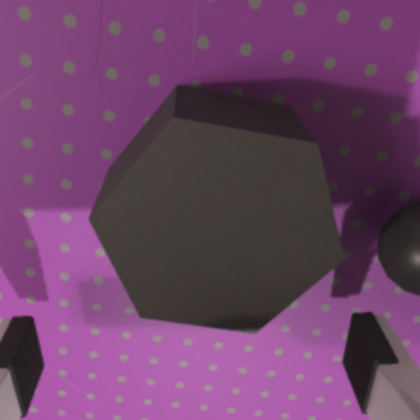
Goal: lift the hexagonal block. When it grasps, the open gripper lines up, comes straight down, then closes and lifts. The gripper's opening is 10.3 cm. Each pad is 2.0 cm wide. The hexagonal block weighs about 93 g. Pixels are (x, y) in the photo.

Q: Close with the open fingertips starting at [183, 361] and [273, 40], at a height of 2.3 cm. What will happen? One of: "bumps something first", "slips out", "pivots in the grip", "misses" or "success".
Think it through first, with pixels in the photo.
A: Way in: clear.
The fingers overlap it by 1.1 cm from their tips.
Width at the pads: 5.8 cm
Once gripped, the pads press on it head-on.
Weight: about 93 g
Center of mass: [216, 209], 0.2 cm horizontally from the middle of where it's gripped
The pads can hold that.
Answer: success
